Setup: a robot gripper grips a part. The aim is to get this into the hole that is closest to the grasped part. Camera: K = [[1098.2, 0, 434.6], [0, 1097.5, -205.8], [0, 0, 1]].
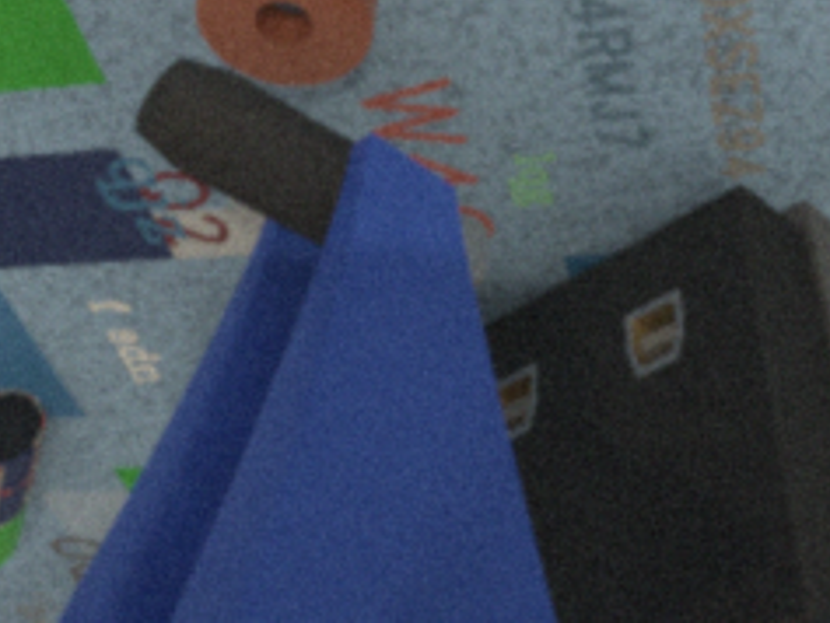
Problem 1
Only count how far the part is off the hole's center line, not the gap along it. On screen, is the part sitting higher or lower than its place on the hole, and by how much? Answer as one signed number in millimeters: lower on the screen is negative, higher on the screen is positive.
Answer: -5.7 mm
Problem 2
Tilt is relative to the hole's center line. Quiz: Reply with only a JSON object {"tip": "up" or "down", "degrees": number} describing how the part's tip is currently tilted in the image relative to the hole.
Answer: {"tip": "up", "degrees": 3}
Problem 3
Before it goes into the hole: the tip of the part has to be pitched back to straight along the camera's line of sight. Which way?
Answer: Toward the lens
